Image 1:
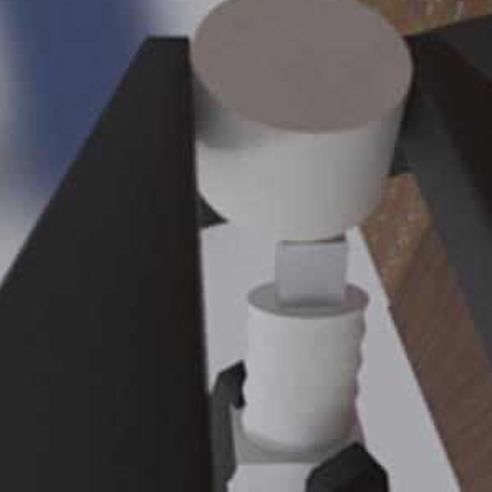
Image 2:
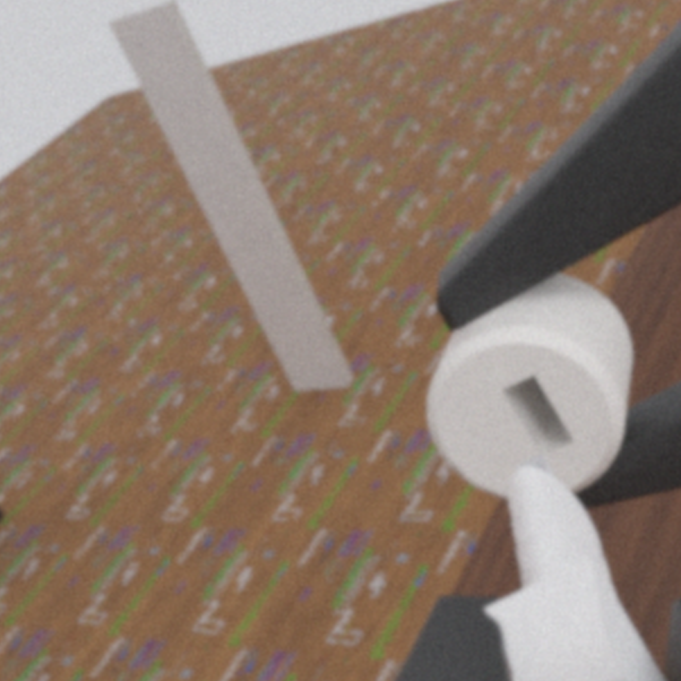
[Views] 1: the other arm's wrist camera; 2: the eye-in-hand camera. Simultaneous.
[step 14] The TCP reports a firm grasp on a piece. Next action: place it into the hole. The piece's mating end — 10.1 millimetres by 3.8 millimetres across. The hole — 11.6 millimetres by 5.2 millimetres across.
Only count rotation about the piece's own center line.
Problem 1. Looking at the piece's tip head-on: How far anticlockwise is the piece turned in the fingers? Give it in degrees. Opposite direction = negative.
-31
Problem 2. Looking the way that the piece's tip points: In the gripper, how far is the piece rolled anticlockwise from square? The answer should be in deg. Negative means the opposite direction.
31
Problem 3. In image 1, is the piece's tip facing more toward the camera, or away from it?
Toward
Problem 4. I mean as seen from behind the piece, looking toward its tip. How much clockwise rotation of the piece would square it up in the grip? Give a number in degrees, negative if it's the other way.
31
